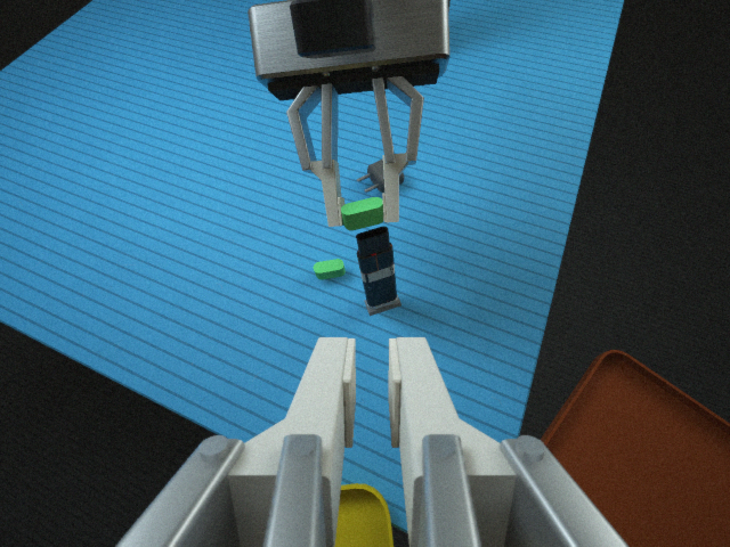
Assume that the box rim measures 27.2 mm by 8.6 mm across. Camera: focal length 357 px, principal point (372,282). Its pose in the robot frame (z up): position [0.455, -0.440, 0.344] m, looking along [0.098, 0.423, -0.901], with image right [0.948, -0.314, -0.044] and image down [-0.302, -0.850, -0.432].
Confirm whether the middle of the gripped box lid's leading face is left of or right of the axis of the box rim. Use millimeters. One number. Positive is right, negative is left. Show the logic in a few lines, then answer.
Leading end at (364,222), box rim at (372,233)
Gap along the axis ≈ 13.0 mm
Pushed straight on, it lands at (366,233)
Its miss has a component of 5.4 px left
Scale that way ≈ 1.24 px/mm
Offset = 5.4 / 1.24 = 4.4 mm
=> -4.4
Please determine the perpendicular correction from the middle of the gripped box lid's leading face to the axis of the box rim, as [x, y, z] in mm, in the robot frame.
[4.2, -1.3, 0.3]
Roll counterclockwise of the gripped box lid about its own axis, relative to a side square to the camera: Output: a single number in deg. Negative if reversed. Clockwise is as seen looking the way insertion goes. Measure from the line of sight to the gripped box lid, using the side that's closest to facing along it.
6
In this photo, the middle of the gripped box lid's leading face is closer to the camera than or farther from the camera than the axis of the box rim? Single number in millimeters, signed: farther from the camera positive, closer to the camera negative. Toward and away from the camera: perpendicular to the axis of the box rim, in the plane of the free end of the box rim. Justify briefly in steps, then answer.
Leading end at (364,222), box rim at (372,233)
Gap along the axis ≈ 13.0 mm
Pushed straight on, it lands at (366,233)
Its miss has a component of 0.5 px farther from the camera
Scale that way ≈ 0.89 px/mm
Offset = 0.5 / 0.89 = 0.6 mm
=> 0.6
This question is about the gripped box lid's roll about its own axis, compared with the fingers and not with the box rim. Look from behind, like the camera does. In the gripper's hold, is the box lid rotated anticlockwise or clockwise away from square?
It's rotated anticlockwise by 15 degrees.
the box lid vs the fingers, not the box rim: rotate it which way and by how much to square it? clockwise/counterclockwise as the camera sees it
clockwise, 15°
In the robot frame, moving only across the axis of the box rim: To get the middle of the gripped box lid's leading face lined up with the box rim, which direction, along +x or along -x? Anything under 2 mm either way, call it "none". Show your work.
Move right ≈ 4.4 mm, along [0.98, -0.18, 0.04]
Move farther from the camera ≈ -0.5 mm, along [0.19, 0.96, -0.19]
x: 4.4 × 0.98 + -0.5 × 0.19 = 4.2 mm
=> +x
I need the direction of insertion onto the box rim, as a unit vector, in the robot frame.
[0.00, -0.19, -0.98]
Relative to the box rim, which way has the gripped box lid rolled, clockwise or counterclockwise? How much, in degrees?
4° clockwise
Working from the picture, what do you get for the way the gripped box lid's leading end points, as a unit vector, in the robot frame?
[-0.01, -0.24, -0.97]
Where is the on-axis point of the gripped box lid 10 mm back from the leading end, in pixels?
(363,212)
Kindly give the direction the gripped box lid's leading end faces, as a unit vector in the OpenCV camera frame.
[0.11, 0.63, 0.77]
